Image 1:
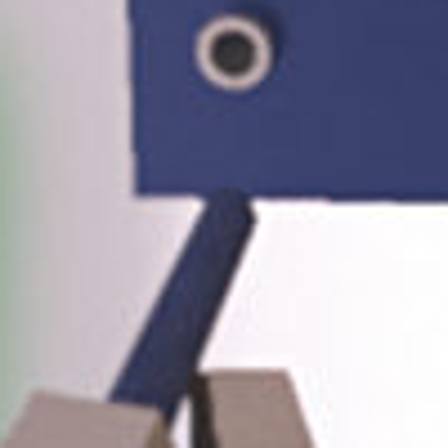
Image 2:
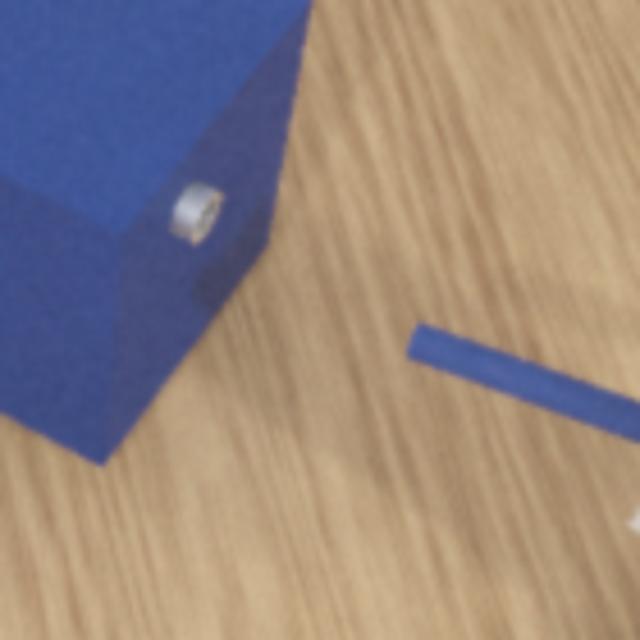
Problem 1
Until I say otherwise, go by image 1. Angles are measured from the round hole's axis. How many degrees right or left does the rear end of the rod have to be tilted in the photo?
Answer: 9° right.
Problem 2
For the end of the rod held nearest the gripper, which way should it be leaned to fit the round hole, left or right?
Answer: right
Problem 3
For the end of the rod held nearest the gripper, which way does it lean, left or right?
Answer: left
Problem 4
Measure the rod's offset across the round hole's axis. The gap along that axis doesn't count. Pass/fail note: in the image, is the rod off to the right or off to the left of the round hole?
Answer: Off to the right
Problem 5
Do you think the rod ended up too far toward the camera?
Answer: No
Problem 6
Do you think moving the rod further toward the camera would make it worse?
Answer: No
